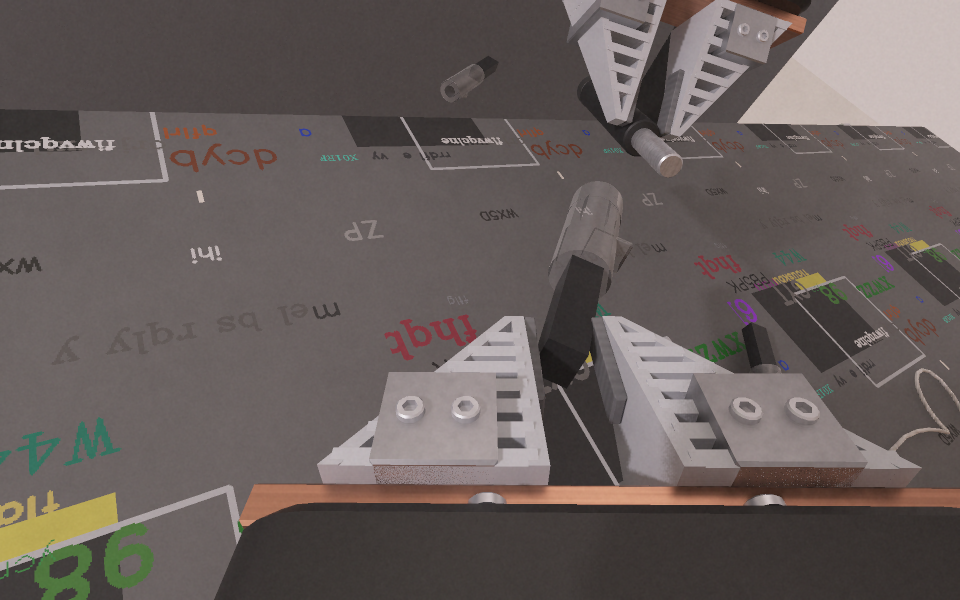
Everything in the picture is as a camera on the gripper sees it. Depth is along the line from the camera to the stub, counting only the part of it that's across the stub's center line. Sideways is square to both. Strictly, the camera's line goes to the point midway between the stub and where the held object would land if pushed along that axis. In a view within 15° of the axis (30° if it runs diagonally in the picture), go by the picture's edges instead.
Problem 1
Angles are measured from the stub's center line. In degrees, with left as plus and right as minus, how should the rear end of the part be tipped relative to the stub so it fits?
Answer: -15°

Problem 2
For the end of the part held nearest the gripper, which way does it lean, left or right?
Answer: left

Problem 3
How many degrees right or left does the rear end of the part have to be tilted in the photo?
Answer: 15° right.

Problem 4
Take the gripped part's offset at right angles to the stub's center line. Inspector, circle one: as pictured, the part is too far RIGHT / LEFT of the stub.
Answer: Left
